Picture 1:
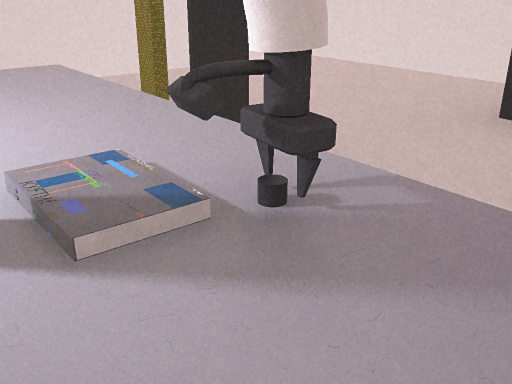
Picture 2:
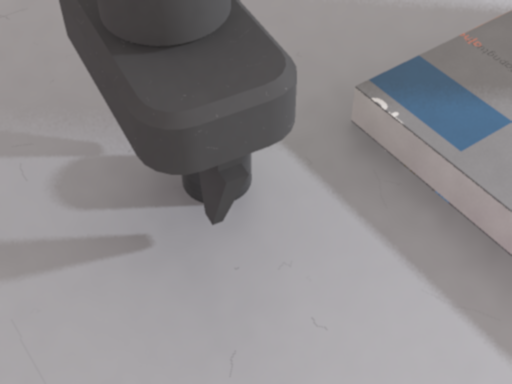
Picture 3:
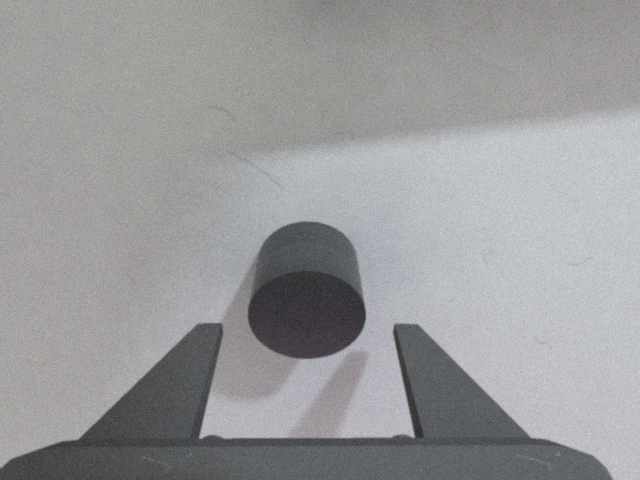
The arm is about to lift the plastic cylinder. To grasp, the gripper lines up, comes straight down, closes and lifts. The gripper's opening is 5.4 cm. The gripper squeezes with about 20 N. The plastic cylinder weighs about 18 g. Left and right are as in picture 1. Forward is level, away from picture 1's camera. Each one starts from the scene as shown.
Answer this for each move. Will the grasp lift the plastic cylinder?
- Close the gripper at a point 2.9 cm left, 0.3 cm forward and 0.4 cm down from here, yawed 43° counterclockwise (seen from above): No
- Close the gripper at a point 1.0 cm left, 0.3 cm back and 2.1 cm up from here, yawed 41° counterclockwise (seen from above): No
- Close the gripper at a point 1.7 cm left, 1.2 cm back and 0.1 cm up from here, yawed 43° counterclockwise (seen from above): Yes
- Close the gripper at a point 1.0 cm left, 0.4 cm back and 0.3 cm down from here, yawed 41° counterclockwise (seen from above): Yes
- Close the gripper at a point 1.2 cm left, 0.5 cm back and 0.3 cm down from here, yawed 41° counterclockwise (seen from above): Yes
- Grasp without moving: No
